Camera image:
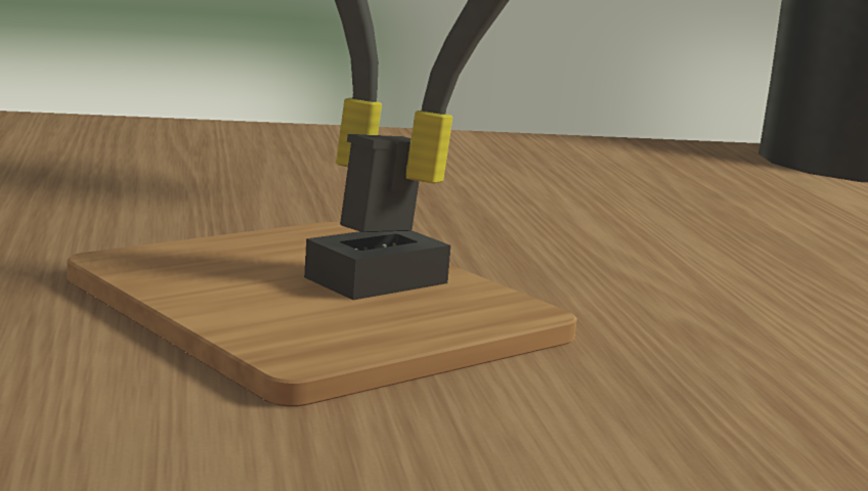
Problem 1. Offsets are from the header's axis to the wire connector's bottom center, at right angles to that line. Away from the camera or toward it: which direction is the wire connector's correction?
Toward the camera.

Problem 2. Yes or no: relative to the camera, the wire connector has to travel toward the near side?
Yes

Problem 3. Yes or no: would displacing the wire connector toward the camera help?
Yes

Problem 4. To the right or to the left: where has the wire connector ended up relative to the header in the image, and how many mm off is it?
To the left, 1 mm

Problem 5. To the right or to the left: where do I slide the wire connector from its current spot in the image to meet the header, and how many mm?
To the right, 1 mm

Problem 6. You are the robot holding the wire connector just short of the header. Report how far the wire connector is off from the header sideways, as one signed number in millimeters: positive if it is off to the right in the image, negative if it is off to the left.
-1 mm

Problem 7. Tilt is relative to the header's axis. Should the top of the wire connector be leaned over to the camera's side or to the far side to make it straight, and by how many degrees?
To the camera's side, 5 degrees.

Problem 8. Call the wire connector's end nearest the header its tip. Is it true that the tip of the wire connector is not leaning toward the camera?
No

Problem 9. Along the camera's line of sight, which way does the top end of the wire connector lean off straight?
Away from the camera

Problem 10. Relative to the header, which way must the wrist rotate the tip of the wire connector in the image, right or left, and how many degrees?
Right, 4 degrees
